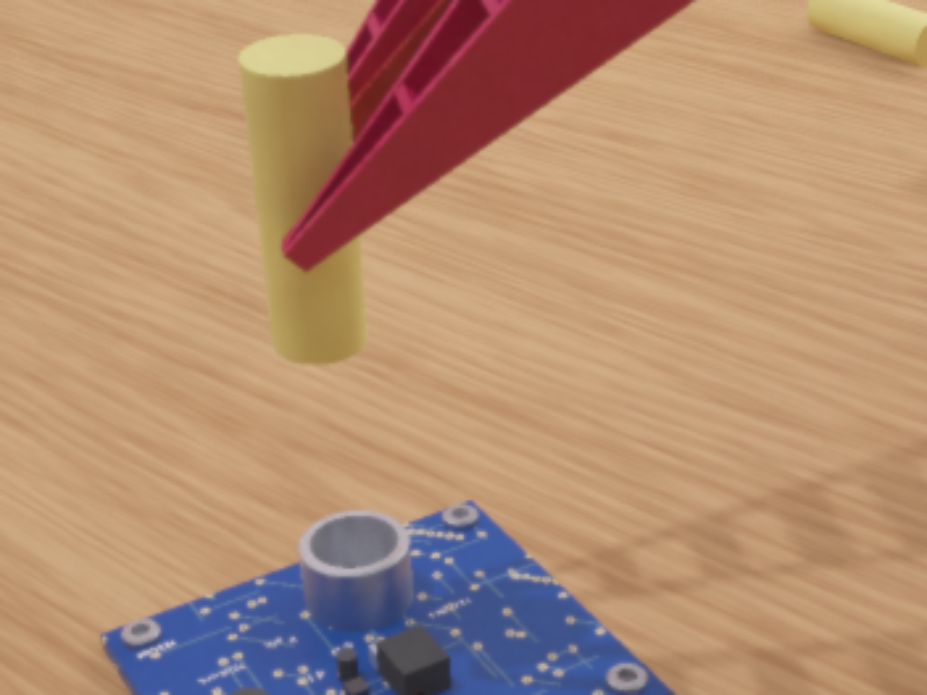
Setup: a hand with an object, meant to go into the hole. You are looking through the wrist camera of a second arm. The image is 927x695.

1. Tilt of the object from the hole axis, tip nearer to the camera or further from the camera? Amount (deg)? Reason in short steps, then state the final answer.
If it were straight, the object would be seen about 61° from end-on
It's seen about 59° from end-on
Its top leans 61 - 59 = 2° nearer to the camera, so its tip points further from the camera
=> Further, 2°
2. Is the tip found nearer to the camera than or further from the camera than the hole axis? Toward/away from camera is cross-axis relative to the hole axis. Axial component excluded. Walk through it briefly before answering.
Tip at (320, 339), hole at (353, 541)
Gap along the axis ≈ 43.5 mm
Pushed straight in, it lands at (343, 572)
Its miss has a component of 29.7 px nearer to the camera
Scale that way ≈ 3.58 px/mm
Offset = 29.7 / 3.58 = 8.3 mm
=> Nearer
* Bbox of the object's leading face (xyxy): [272, 315, 367, 365]
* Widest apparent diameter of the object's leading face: 95 px
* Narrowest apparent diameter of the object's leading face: 49 px
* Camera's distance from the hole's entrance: 28.3 cm
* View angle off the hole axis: 54°
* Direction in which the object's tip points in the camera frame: [0.03, 0.81, 0.59]
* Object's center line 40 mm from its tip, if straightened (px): (294, 81)
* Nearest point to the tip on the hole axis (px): (332, 312)
